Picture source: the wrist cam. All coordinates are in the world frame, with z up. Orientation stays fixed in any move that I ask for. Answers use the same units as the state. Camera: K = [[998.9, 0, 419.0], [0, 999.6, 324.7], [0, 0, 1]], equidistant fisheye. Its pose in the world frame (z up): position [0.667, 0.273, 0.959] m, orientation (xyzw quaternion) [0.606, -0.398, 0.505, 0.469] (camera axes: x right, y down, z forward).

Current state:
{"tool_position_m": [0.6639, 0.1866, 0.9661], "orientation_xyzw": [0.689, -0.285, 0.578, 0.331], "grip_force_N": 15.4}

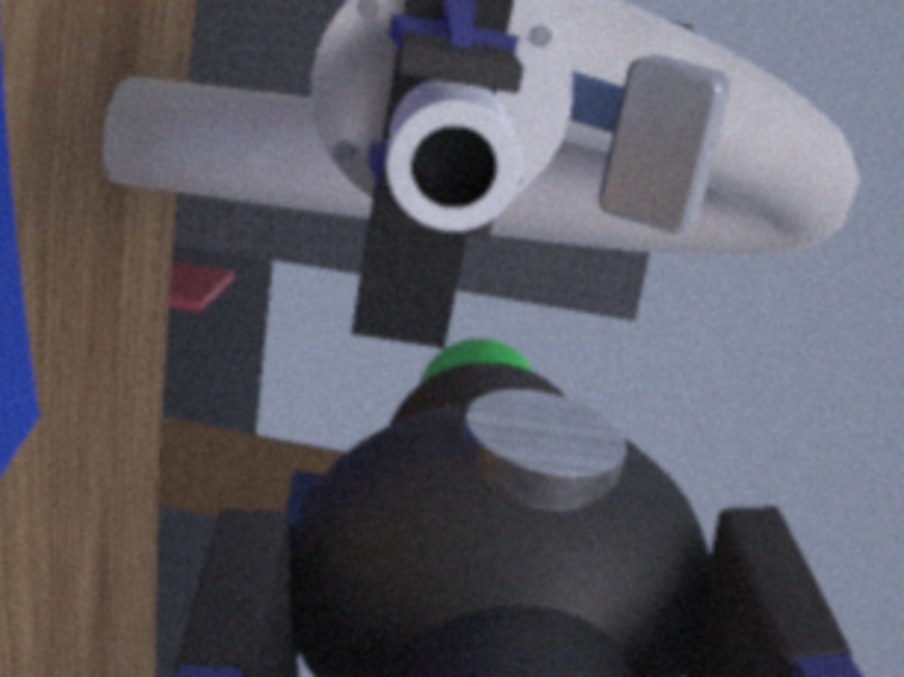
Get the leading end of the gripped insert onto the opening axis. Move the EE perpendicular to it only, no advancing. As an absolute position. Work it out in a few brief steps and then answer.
Now at [0.6639, 0.1866, 0.9661]
Move by [0.0090, 0.0074, -0.0027]
x: 0.6639 + 0.0090 = 0.6729
y: 0.1866 + 0.0074 = 0.1940
z: 0.9661 - 0.0027 = 0.9634
Final answer: [0.6729, 0.1940, 0.9634]
